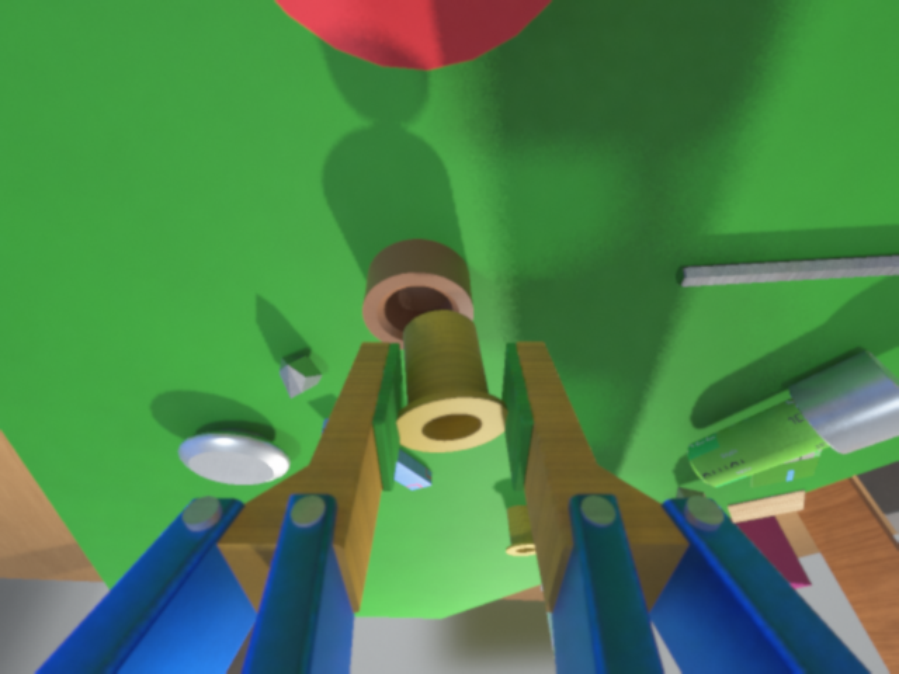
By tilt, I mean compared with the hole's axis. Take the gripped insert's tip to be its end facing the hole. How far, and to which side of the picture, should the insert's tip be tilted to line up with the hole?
5° to the right
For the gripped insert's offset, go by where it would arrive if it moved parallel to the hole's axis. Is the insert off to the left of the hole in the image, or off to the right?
It's off to the right.
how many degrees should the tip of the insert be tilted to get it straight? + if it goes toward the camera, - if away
-3°
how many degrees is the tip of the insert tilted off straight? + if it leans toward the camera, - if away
+3°
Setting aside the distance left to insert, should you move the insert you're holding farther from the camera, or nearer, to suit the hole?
Farther
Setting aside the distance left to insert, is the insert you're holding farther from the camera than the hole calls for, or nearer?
Nearer
